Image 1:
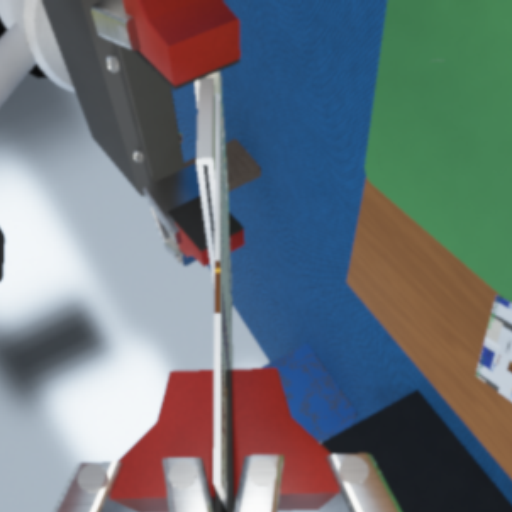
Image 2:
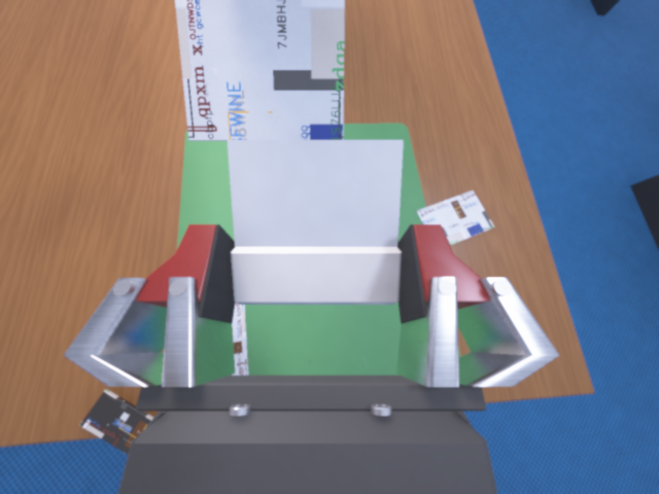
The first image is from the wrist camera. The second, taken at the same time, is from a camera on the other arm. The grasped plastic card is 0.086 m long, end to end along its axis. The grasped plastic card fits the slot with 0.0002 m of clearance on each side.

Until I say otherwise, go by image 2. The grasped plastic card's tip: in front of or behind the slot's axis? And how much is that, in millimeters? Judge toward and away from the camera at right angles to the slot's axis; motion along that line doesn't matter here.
behind, 7.2 mm
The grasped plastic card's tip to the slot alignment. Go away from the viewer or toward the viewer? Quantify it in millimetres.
toward, 7.2 mm
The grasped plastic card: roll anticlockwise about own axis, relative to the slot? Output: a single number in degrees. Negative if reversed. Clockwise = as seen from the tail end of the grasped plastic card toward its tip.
0
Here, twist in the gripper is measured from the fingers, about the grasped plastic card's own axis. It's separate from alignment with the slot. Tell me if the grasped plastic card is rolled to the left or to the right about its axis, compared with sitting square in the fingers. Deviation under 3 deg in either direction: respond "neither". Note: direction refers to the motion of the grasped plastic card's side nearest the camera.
neither
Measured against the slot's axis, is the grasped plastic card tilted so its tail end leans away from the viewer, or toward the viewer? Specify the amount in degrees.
0 deg
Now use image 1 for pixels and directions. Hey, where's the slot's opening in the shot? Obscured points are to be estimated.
[214, 243]
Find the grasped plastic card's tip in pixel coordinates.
[225, 199]
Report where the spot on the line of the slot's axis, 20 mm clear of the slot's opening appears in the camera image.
[214, 292]
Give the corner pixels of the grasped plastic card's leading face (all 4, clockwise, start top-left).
[215, 100], [219, 99], [231, 263], [228, 263]
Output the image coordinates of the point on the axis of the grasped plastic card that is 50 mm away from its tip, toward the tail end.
[226, 352]
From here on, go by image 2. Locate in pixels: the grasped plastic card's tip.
[266, 140]
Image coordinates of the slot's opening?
[315, 141]
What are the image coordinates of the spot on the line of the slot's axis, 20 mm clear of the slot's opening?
[314, 75]
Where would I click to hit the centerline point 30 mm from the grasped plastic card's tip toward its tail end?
[262, 44]
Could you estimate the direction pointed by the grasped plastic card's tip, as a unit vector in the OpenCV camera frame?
[0.00, 0.98, 0.18]
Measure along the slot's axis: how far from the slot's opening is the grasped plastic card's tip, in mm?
1.4 mm
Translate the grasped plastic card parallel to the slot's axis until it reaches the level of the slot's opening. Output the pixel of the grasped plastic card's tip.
[266, 145]
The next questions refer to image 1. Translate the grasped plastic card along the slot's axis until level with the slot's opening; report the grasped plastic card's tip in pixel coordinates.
[225, 195]
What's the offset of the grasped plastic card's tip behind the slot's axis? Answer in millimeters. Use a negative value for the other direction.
-17.8
